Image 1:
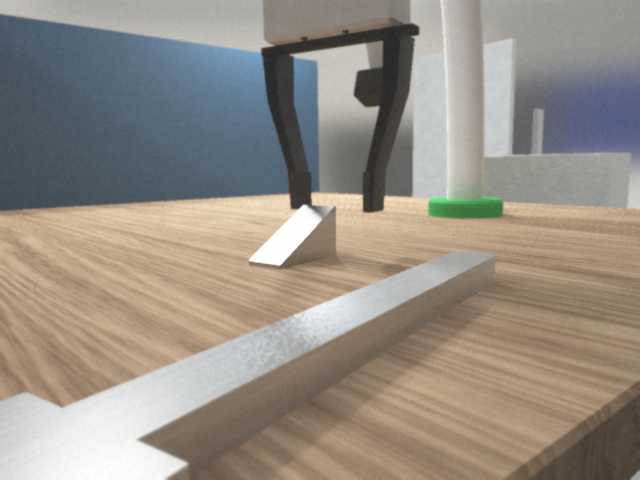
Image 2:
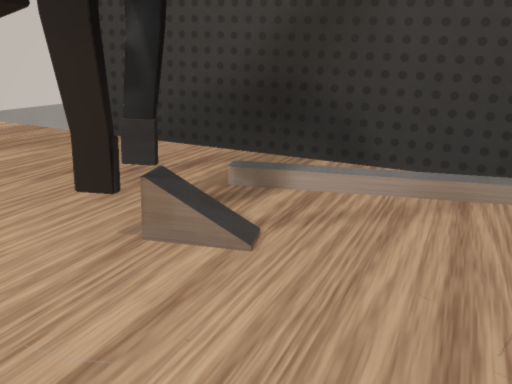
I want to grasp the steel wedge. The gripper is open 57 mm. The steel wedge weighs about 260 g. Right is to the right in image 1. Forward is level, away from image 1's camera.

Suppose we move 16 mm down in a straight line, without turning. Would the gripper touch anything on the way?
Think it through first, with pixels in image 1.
Path of the gripper's tip: (335, 209) to (335, 231)
Height above the table: 31 mm to 14 mm
Nothing is in the way.
Answer: No.
